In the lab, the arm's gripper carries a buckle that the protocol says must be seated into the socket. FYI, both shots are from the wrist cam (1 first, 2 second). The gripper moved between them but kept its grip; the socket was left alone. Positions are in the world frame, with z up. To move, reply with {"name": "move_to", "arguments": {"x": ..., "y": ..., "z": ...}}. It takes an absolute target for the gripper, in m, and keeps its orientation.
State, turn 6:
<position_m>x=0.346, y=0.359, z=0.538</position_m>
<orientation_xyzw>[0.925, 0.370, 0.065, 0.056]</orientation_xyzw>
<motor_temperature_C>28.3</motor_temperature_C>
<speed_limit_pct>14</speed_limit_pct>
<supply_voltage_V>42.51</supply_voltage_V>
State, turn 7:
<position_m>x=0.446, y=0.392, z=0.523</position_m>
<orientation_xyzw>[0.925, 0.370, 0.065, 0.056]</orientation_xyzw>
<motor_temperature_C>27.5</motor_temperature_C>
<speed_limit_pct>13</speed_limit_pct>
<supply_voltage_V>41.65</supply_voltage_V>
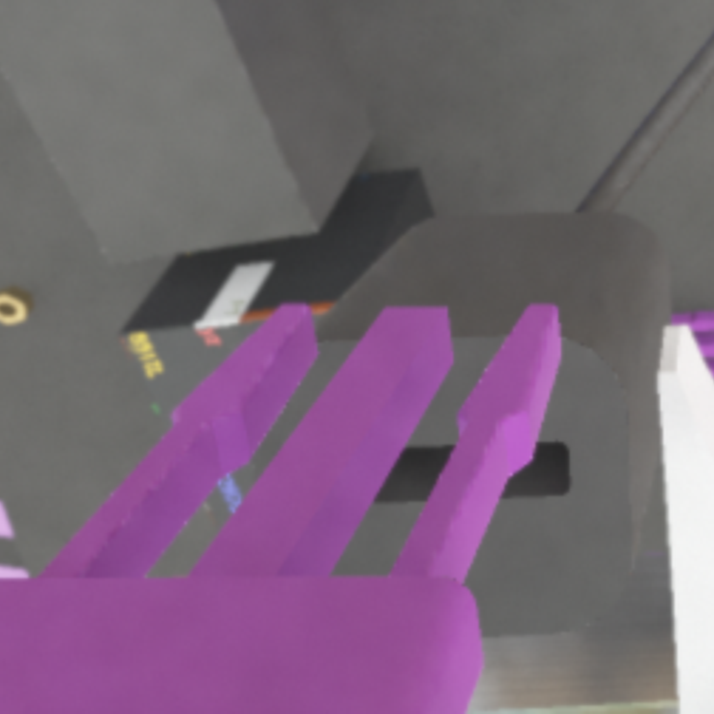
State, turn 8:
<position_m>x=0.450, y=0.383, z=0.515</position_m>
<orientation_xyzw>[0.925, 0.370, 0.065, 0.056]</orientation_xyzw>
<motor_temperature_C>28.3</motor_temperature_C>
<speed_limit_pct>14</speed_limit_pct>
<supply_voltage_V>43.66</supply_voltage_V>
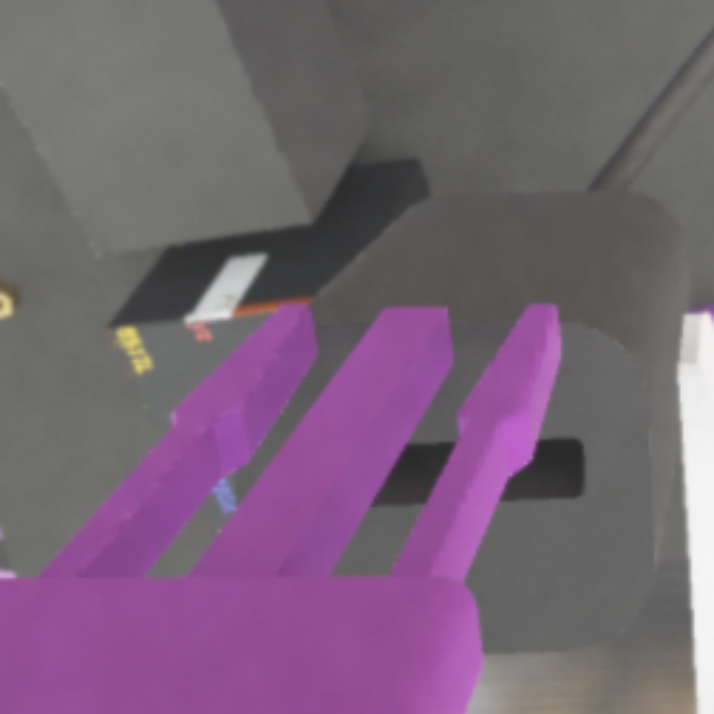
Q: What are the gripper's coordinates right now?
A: x=0.450, y=0.383, z=0.515
